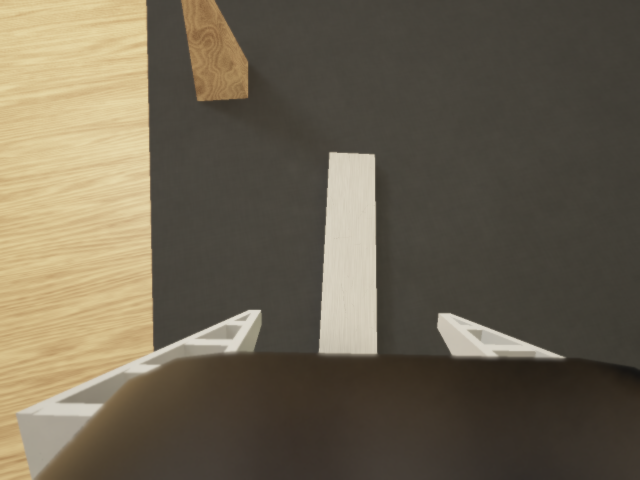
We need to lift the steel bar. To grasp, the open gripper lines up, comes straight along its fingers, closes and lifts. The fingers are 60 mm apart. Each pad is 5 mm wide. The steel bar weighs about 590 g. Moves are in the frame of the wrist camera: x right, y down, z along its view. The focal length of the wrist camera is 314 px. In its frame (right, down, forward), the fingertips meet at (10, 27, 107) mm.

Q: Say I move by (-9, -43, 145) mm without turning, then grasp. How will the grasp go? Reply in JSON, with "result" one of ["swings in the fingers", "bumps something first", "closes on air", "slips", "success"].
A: {"result": "bumps something first"}
